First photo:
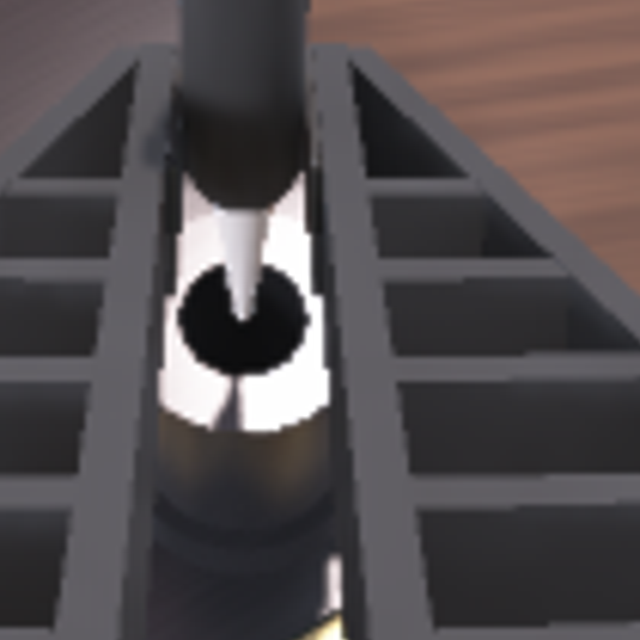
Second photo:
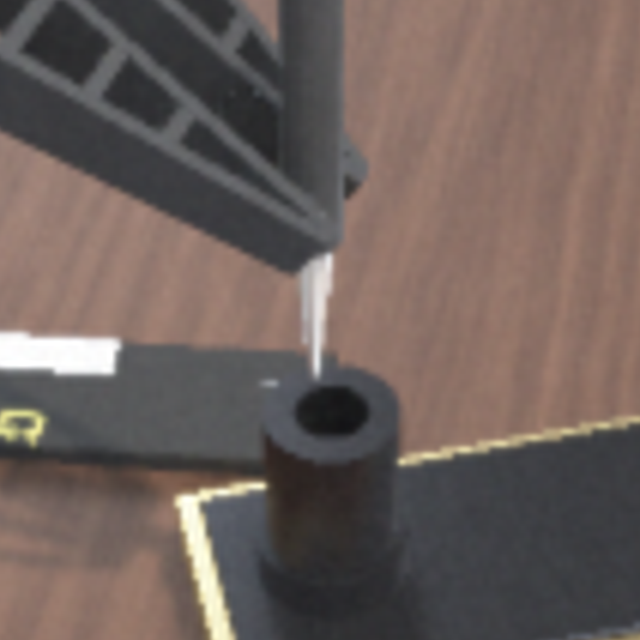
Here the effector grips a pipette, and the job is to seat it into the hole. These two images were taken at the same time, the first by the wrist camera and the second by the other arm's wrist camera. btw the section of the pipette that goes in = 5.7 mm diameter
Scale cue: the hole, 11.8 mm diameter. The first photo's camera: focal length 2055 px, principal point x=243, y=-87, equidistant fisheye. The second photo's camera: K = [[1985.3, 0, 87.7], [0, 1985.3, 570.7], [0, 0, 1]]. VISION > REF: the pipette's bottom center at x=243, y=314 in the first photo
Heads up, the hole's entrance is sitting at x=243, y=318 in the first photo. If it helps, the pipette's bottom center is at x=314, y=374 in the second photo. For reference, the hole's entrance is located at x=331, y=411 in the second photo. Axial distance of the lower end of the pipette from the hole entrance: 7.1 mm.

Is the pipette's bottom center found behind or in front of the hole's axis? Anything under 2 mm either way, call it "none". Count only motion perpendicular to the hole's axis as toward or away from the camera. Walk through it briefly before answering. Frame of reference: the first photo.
The first photo: bottom at x=243, y=314, hole at x=243, y=318
The second photo: bottom at x=314, y=374, hole at x=331, y=411
Let g be the gap along the axis, d the offset away from the first photo's camera, and s the offset to the right in the first photo
s ≈ 0.0 mm
In the first photo it looks 0.3 mm out along the axis: 0.41 g + 0.91 d = 0.3
In the second photo it looks 5.7 mm out along the axis: 0.71 g - 0.23 d - 0.67 s = 5.7
Solving: g = 7.1 mm, d = -2.9 mm
So: In front
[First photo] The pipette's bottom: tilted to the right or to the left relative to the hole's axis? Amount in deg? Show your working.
Bottom at x=243, y=314
30 mm back along its center line: x=243, y=141
If it were straight, that would be at x=243, y=140
The difference has a component of 0.4 px to the right
At about 13.83 px/mm, that's 0.4 / 13.83 = 0.0 mm
Its upper end leans asin(0.0 / 30) = 0° that way
So: 0 deg
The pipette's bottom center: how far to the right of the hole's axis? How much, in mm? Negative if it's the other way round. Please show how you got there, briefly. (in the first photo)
Bottom at x=243, y=314, hole at x=243, y=318
Gap along the axis ≈ 7.1 mm
Pushed straight in, it lands at x=243, y=347
Its miss has a component of 0.3 px to the left
Scale that way ≈ 11.32 px/mm
Offset = 0.3 / 11.32 = 0.0 mm
So: 0.0
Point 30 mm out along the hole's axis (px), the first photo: x=243, y=153
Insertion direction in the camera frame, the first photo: [0.00, 0.58, 0.81]
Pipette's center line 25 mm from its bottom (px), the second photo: x=313, y=248
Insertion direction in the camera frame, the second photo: [0.09, 0.65, 0.75]
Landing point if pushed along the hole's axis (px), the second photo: x=314, y=407
